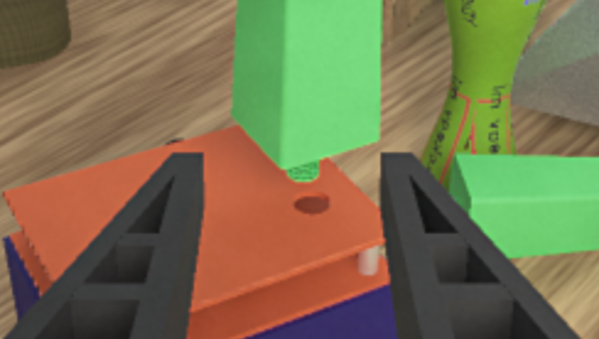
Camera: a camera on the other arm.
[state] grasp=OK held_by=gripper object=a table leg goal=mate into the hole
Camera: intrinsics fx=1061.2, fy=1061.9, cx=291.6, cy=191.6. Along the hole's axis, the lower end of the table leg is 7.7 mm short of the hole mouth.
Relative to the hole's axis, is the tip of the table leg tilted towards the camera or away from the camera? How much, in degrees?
0°
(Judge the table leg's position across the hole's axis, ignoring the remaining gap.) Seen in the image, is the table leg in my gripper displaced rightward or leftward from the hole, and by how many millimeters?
Leftward, 2.4 mm
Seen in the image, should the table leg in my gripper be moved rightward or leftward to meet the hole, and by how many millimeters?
Rightward, 2.4 mm
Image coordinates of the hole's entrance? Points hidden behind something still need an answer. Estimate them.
(311, 202)
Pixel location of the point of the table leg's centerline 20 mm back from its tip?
(305, 101)
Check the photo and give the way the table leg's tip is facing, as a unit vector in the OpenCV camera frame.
[-0.02, 0.80, 0.60]
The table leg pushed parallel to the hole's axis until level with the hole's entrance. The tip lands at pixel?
(301, 198)
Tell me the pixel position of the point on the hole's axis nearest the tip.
(312, 176)
